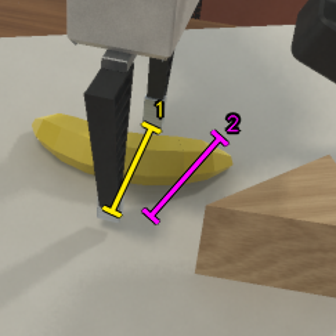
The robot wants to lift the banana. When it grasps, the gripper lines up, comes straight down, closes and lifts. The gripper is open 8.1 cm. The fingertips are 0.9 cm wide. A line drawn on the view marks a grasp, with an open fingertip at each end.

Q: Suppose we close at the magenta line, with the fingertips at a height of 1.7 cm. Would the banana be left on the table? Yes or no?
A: Yes
